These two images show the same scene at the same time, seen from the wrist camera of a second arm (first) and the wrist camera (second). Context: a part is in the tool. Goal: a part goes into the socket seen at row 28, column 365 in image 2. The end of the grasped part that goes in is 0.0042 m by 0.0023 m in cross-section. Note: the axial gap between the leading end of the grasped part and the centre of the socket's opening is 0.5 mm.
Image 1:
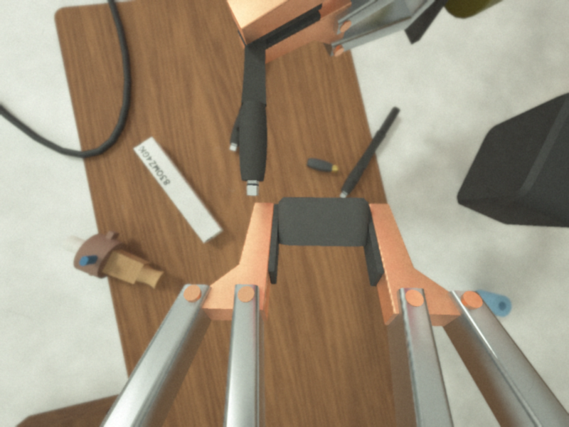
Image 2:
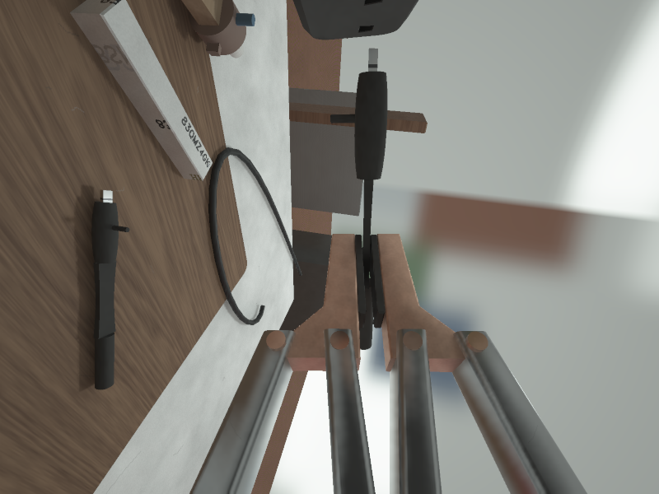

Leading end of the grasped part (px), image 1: [252, 195]
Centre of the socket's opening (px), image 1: [299, 197]
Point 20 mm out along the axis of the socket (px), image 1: [299, 140]
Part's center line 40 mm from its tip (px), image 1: [254, 79]
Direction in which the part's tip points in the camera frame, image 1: [-0.02, 1.00, 0.03]
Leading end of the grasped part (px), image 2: [373, 50]
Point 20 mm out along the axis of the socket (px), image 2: [368, 137]
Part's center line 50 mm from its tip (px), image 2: [366, 238]
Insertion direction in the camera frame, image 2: [-0.07, -0.91, -0.40]
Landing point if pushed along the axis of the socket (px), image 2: [373, 47]
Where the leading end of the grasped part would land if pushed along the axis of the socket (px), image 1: [252, 196]
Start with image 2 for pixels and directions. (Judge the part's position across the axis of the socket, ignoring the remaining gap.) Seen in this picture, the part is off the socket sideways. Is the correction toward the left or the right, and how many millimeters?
Toward the left, 1.6 mm
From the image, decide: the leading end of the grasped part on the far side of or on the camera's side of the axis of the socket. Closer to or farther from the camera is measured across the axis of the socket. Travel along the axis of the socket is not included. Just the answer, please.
Far side
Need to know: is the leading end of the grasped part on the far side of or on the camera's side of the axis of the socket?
Far side
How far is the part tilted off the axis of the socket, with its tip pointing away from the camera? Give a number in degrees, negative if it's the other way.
1
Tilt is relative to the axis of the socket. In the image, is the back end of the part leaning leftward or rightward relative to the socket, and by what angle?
Leftward, 3°
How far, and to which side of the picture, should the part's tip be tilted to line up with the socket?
3° to the left
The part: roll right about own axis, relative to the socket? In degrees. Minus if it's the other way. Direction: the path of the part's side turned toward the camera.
-5
